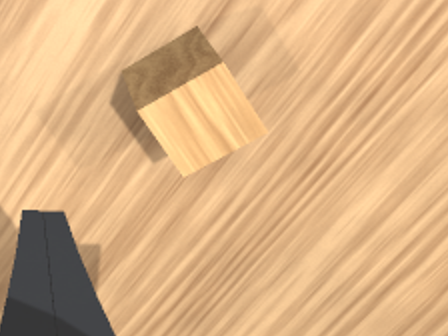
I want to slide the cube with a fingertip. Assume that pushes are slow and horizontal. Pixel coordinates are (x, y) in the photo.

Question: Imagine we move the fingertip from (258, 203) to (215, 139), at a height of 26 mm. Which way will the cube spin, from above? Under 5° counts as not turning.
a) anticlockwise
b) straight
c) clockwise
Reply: b
